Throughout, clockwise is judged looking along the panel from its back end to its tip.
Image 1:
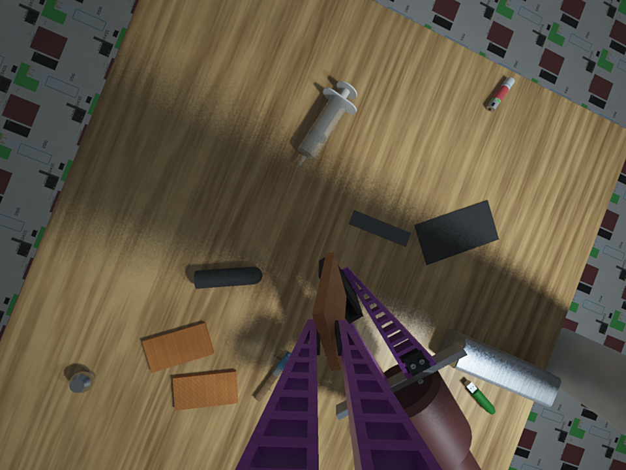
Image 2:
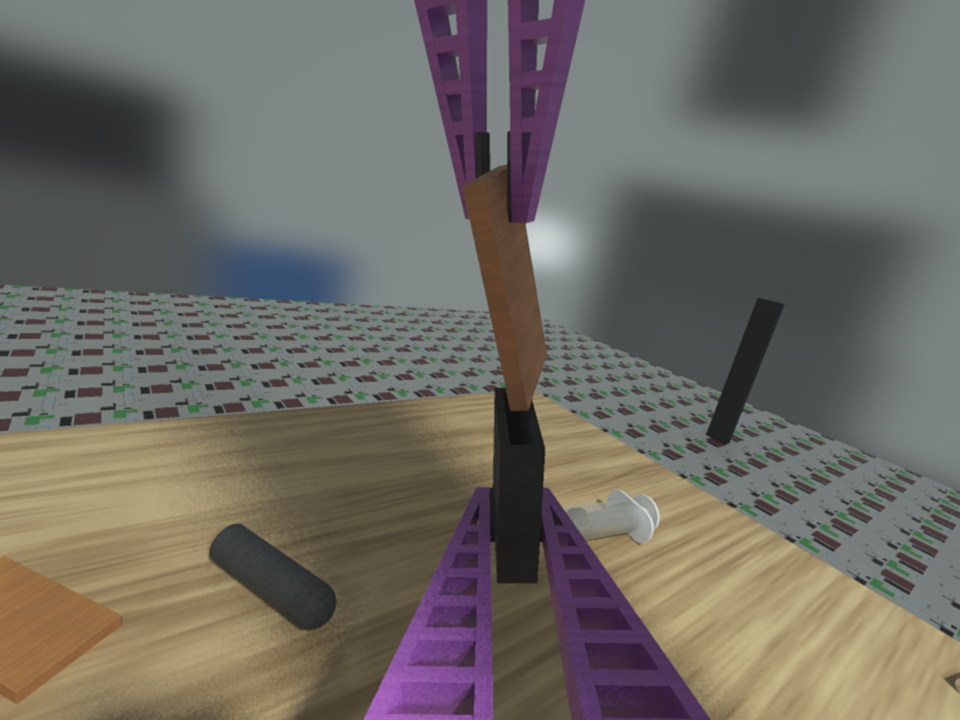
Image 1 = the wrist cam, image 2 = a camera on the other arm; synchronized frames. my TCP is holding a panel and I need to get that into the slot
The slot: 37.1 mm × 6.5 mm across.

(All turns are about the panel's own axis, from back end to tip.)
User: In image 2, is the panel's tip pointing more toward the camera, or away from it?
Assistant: Away
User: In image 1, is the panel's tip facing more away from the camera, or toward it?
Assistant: Away
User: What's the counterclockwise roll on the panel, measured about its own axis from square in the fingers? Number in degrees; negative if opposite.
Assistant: 17.4
